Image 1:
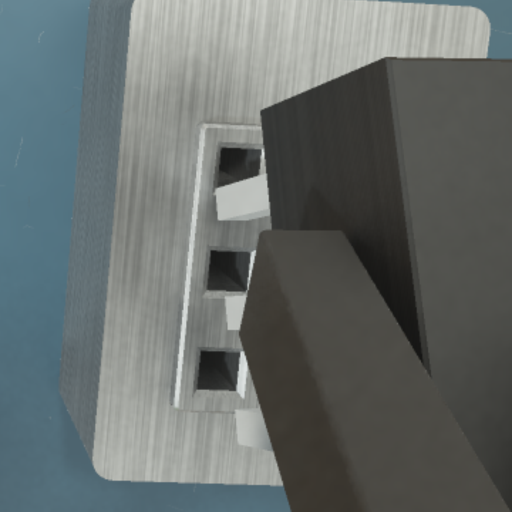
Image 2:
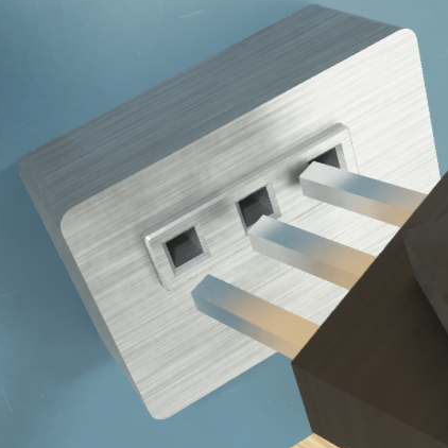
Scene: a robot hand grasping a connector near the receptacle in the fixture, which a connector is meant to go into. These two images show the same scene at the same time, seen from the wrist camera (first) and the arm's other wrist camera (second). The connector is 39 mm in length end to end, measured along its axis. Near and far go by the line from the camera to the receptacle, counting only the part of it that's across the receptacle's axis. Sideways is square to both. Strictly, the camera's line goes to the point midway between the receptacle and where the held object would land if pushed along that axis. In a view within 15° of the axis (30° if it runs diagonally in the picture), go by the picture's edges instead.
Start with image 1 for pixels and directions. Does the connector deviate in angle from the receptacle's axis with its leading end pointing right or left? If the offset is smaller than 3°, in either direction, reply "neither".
left
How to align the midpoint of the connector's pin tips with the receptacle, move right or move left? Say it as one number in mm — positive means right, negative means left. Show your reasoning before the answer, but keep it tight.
Leading end at (241, 312), receptacle at (231, 273)
Gap along the axis ≈ 4.9 mm
Pushed straight in, it lands at (226, 299)
Its miss has a component of 3.7 px left
Scale that way ≈ 8.57 px/mm
Offset = 3.7 / 8.57 = 0.4 mm
Final answer: +0.4
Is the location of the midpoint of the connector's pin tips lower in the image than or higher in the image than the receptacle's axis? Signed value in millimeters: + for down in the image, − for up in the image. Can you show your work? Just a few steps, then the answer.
Leading end at (241, 312), receptacle at (231, 273)
Gap along the axis ≈ 4.9 mm
Pushed straight in, it lands at (226, 299)
Its miss has a component of 26.2 px down in the image
Scale that way ≈ 8.45 px/mm
Offset = 26.2 / 8.45 = 3.1 mm
Final answer: +3.1
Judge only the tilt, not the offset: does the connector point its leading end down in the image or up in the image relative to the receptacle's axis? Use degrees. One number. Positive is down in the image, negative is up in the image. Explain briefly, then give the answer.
Leading end at (241, 312)
30 mm back along its center line: (415, 305)
If it were straight, that would be at (373, 430)
The difference has a component of 115.7 px up in the image
At about 11.75 px/mm, that's 115.7 / 11.75 = 9.8 mm
Its tail end leans asin(9.8 / 30) = 19° that way, so its leading end points down in the image
Final answer: +19
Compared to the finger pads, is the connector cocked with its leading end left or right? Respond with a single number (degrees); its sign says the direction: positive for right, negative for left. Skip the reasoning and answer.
-10
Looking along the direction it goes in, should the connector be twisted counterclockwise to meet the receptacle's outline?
No.
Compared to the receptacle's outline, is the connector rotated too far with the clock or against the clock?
against
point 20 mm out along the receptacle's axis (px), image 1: (303, 331)
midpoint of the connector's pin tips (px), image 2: (258, 232)
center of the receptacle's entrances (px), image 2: (258, 209)
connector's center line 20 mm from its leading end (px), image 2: (392, 285)
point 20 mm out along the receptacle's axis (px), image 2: (345, 273)
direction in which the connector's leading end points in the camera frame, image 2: [-0.66, -0.28, 0.69]
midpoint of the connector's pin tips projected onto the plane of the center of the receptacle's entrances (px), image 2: (239, 218)
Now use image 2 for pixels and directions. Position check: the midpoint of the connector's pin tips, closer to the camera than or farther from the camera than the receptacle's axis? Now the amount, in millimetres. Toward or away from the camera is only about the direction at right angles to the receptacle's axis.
closer, 1.7 mm
